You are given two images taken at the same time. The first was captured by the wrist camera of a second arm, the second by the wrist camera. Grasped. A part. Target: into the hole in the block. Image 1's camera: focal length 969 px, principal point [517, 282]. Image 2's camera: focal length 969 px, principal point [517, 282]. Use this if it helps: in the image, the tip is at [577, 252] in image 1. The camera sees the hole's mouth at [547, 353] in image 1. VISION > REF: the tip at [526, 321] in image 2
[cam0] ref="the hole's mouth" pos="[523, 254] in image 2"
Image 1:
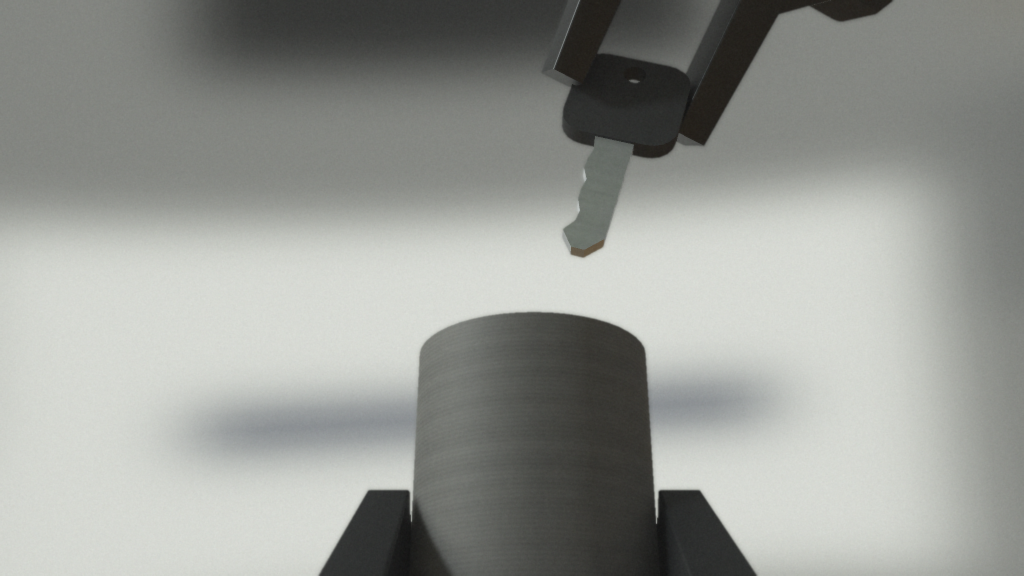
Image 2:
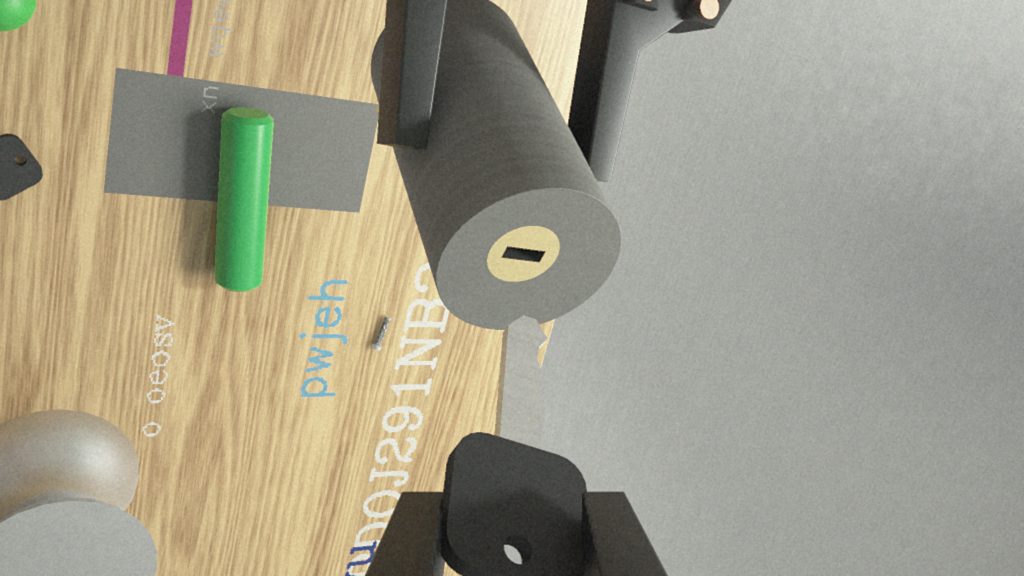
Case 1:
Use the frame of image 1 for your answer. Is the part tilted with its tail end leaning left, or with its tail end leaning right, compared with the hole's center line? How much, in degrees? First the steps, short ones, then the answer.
Tip at [577, 252]
30 mm back along its center line: [621, 120]
If it were straight, that would be at [572, 96]
The difference has a component of 48.9 px right
At about 5.83 px/mm, that's 48.9 / 5.83 = 8.4 mm
Its tail end leans asin(8.4 / 30) = 16° that way, so its tip points left
Answer: right, 16°
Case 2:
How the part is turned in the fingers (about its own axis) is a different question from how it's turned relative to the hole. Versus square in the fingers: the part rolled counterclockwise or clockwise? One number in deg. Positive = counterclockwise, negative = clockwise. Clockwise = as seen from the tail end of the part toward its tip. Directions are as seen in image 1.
-24
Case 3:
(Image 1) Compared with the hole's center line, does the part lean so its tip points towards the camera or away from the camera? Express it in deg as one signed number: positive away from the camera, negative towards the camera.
-10
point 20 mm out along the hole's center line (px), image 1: [546, 235]
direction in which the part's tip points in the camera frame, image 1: [-0.29, 0.78, -0.55]
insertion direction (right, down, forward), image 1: [0.00, 0.90, -0.44]
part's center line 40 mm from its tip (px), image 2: [513, 552]
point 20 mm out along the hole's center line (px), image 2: [558, 338]
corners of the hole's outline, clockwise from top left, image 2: [507, 245], [545, 251], [539, 262], [501, 257]
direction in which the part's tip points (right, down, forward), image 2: [0.05, -0.73, 0.68]
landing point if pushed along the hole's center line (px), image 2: [499, 250]
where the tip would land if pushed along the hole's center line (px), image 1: [580, 352]
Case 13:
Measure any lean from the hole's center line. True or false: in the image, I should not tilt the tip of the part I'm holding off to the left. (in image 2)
False
